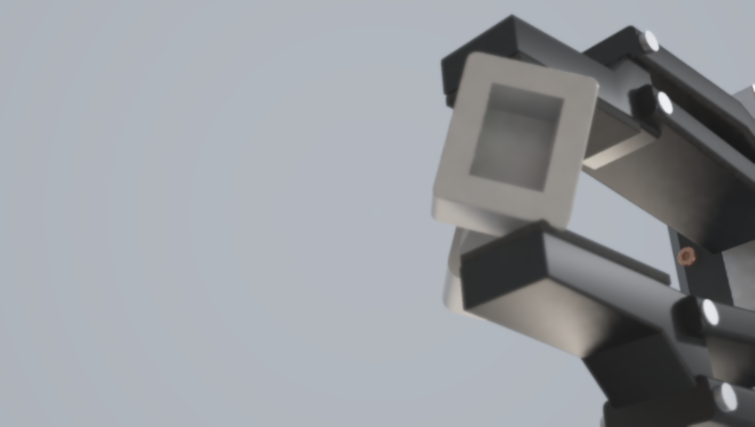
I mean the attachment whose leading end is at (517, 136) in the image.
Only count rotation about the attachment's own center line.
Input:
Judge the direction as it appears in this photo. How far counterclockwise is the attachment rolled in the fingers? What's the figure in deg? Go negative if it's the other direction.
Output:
-18
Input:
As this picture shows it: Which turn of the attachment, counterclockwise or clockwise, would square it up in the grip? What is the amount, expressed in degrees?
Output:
Counterclockwise, 18 degrees
